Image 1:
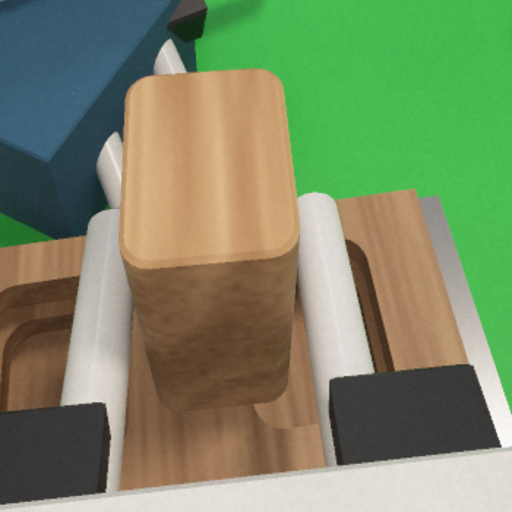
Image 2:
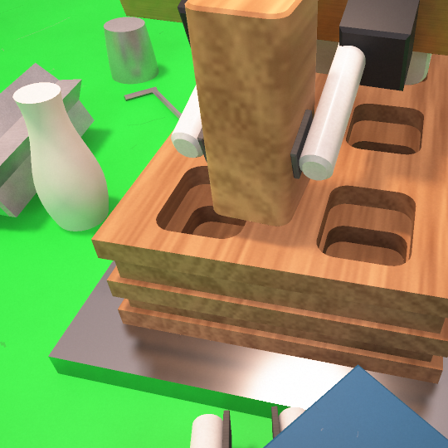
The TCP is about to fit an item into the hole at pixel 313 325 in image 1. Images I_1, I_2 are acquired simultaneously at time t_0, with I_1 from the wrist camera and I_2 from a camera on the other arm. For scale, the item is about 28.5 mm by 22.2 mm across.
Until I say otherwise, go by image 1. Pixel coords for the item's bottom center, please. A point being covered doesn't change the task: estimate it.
[220, 320]

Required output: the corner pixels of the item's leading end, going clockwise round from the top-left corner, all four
[162, 252], [271, 242], [286, 397], [160, 410]

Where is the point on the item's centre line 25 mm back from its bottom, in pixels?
[215, 256]

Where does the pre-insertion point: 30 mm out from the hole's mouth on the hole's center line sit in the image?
[323, 252]

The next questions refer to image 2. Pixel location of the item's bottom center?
[265, 191]

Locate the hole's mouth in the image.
[212, 199]

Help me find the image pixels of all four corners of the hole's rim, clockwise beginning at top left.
[190, 163], [267, 174], [237, 241], [149, 227]

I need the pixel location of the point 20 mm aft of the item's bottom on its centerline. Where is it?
[262, 129]

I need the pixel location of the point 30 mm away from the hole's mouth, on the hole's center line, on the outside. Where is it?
[199, 109]

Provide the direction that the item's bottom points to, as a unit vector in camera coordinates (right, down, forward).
[-0.01, 0.71, 0.70]

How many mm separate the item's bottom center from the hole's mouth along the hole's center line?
6.8 mm

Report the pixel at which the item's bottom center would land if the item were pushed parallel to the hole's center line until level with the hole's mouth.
[265, 209]

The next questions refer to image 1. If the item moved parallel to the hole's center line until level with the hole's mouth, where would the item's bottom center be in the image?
[221, 335]

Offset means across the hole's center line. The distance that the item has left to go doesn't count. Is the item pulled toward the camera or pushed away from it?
pulled

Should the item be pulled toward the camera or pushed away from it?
pushed

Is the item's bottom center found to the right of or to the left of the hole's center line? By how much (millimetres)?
17.0 mm left

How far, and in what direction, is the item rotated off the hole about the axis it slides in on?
4 degrees clockwise
